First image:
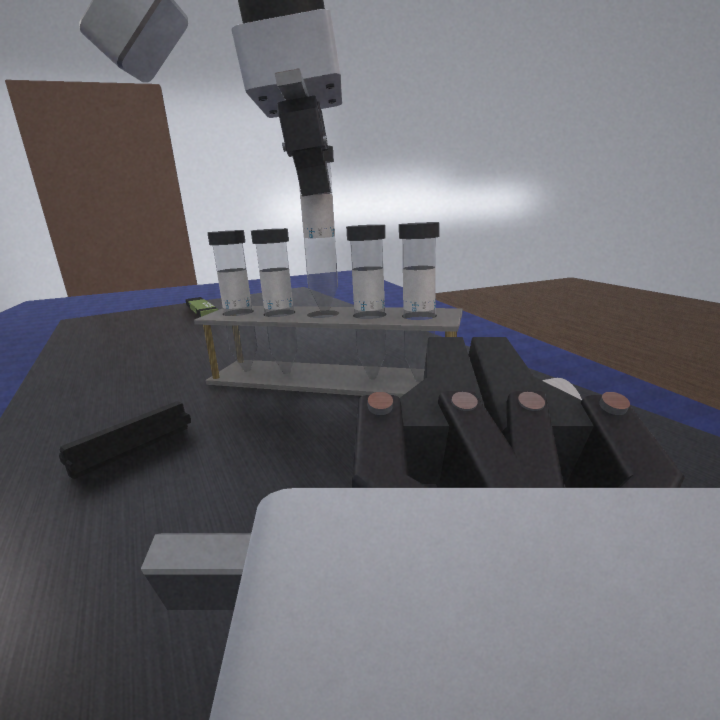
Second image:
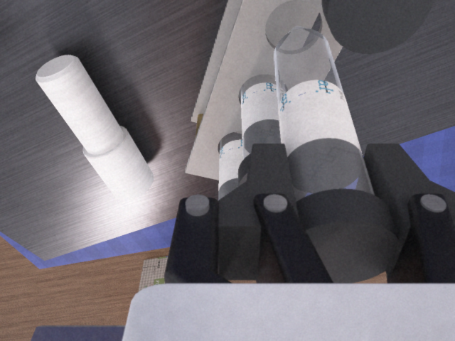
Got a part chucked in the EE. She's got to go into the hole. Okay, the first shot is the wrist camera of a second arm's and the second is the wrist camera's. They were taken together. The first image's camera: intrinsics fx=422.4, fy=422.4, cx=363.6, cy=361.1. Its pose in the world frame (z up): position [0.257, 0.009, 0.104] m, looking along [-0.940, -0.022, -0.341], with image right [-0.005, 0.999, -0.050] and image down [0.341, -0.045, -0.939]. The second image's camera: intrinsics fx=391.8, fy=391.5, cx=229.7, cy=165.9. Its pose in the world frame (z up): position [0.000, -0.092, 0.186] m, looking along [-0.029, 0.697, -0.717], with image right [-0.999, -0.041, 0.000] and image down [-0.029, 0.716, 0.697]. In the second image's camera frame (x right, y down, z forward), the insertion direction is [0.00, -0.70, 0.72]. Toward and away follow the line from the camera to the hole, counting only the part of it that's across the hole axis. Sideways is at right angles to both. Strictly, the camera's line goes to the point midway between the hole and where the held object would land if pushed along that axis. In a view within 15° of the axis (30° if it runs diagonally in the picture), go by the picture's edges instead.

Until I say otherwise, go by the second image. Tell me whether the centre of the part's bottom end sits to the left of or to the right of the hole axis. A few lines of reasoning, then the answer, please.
Tip at (297, 32), hole at (293, 28)
Gap along the axis ≈ 0.5 mm
Pushed straight in, it lands at (297, 31)
Its miss has a component of 2.5 px right
Scale that way ≈ 2.6 px/mm
Offset = 2.5 / 2.6 = 1.0 mm
=> Right

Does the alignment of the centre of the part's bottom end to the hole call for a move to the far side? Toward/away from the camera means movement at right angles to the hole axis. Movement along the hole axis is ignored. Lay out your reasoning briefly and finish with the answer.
The second image: tip at (297, 32), hole at (293, 28)
The first image: tip at (325, 312), hole at (323, 314)
Let g be the gap along the axis, d the offset away from the second image's camera, and s the offset to the right in the second image
s ≈ 1.0 mm
In the second image it looks 1.7 mm out along the axis: 0.44 g + 0.9 d - 0.01 s = 1.7
In the first image it looks 0.8 mm out along the axis: 0.97 g + 0.06 d + 0.22 s = 0.8
Solving: g = 0.5 mm, d = 1.7 mm
=> No

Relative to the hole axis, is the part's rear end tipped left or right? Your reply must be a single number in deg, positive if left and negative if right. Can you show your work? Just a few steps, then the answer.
Tip at (297, 32)
50 mm back along its center line: (311, 107)
If it were straight, that would be at (317, 105)
The difference has a component of 5.8 px left
At about 3.36 px/mm, that's 5.8 / 3.36 = 1.7 mm
Its rear end leans asin(1.7 / 50) = 2° that way, so its tip points right
=> 2
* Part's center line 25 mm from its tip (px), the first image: (322, 276)
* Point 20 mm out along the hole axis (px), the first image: (320, 285)
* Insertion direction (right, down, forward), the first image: [0.05, 0.94, 0.34]
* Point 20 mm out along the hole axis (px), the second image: (300, 53)
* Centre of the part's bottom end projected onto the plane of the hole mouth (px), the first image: (325, 313)
